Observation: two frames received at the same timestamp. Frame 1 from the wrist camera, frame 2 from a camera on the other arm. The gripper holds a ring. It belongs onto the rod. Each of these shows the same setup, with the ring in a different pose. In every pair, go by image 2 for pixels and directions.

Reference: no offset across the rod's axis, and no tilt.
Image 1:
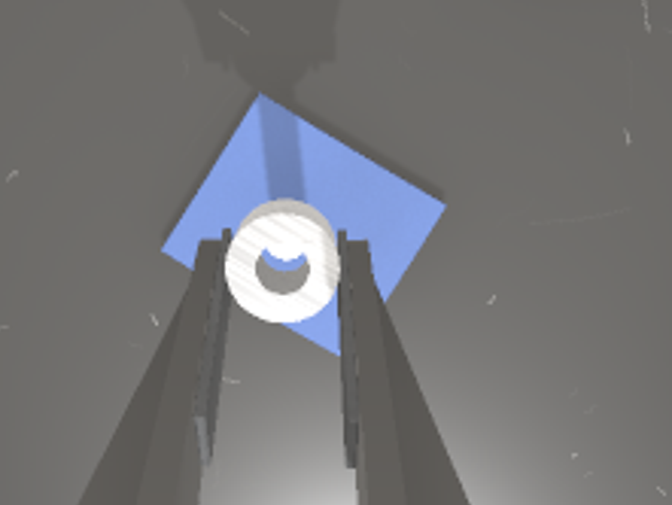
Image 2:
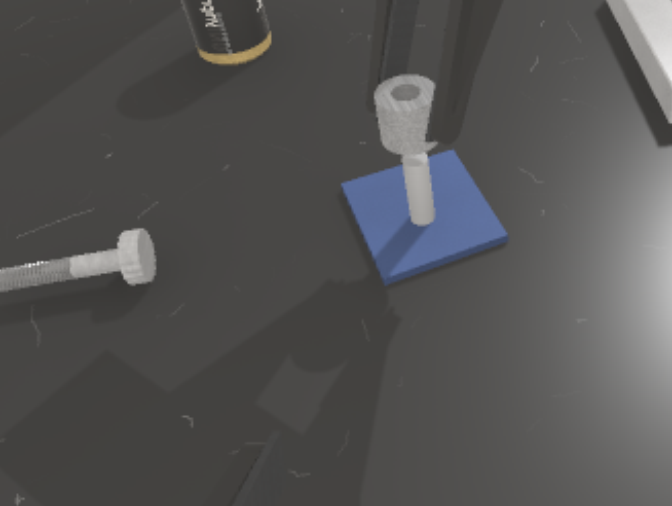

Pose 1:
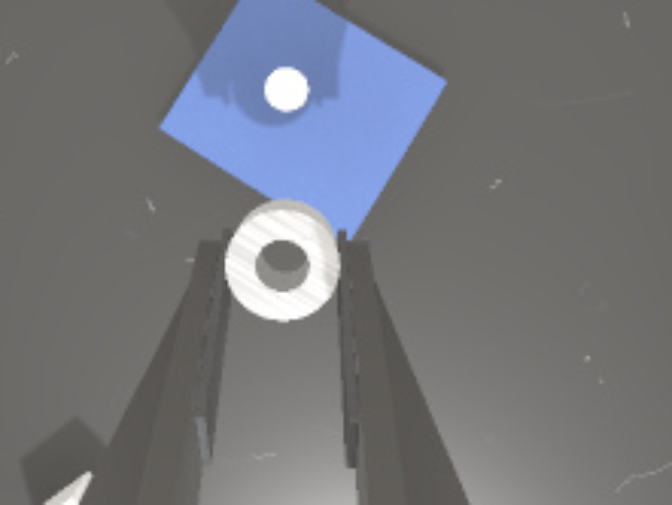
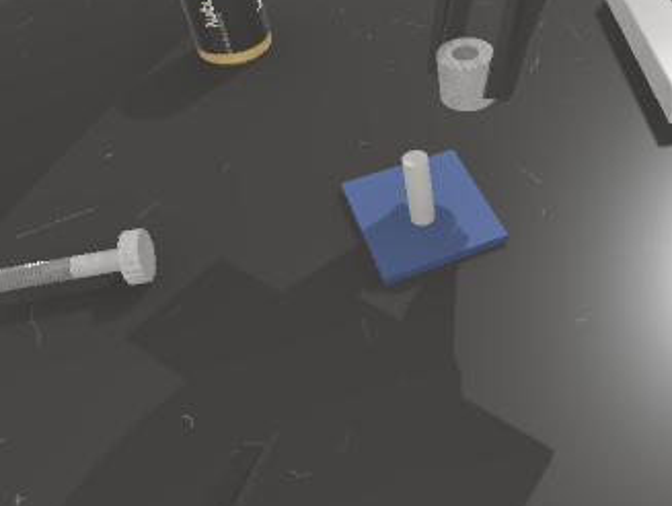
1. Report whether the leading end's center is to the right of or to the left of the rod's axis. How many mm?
Right, 16.5 mm
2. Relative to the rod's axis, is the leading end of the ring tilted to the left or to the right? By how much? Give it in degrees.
0 degrees
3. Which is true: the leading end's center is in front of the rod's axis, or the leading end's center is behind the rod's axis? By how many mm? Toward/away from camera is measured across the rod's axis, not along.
Behind, 19.0 mm
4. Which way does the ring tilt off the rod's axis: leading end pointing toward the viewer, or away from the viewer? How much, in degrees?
0 degrees
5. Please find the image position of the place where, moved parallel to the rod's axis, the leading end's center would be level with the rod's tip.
[469, 110]

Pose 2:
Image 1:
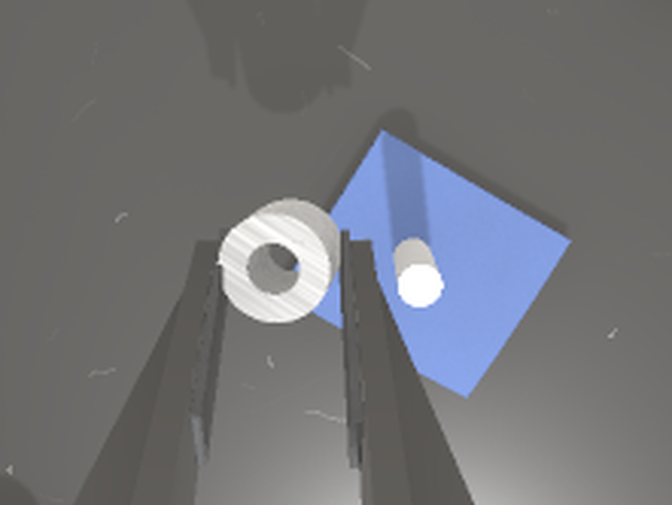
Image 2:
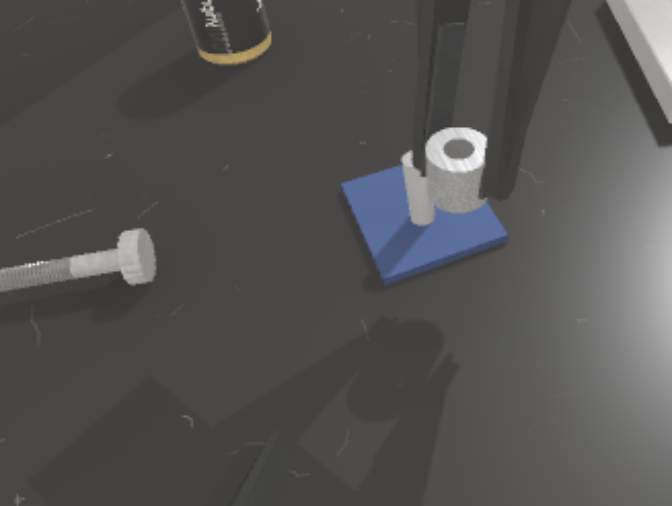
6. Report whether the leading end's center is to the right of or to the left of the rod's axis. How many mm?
Right, 10.2 mm
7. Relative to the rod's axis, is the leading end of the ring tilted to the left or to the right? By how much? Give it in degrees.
Left, 4 degrees
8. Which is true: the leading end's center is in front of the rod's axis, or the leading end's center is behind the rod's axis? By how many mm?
In front, 18.5 mm
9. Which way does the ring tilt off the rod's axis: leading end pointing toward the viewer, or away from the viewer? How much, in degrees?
Away, 3 degrees
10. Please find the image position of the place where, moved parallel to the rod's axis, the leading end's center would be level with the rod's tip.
[459, 200]

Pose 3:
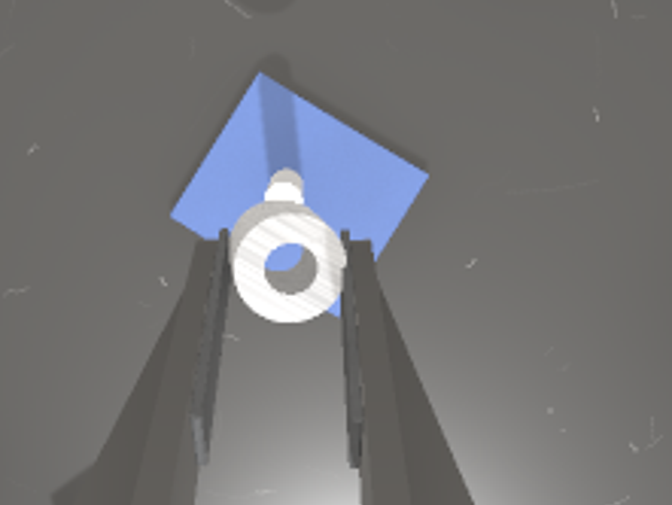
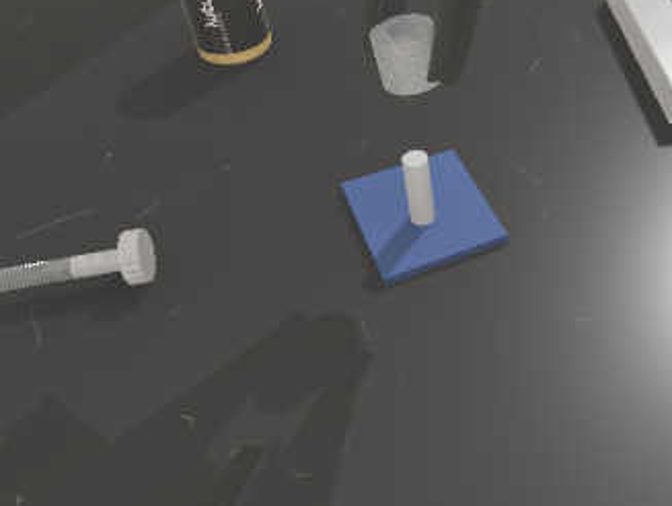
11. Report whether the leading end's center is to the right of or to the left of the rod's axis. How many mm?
Right, 2.6 mm
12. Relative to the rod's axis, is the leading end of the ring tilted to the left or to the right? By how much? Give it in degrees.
Right, 6 degrees
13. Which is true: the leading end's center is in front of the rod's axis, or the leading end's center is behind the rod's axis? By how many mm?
Behind, 2.8 mm
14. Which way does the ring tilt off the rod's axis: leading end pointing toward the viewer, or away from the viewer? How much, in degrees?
Toward, 6 degrees
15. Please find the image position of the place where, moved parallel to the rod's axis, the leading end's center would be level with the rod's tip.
[423, 150]
